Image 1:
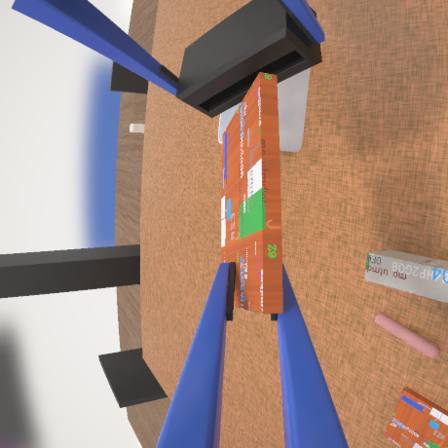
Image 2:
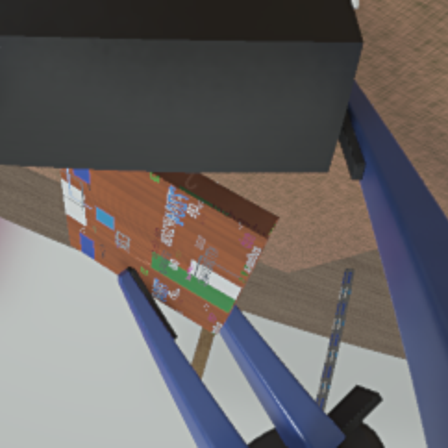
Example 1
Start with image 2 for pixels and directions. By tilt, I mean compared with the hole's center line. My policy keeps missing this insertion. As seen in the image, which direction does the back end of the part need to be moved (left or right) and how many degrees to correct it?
Right, 4 degrees
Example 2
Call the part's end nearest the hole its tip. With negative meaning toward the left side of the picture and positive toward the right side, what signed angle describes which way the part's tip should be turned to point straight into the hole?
-4°
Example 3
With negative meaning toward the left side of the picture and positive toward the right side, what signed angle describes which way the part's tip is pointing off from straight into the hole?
+4°
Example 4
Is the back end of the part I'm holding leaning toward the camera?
No.
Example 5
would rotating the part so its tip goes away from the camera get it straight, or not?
yes
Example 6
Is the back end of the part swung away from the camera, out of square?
Yes
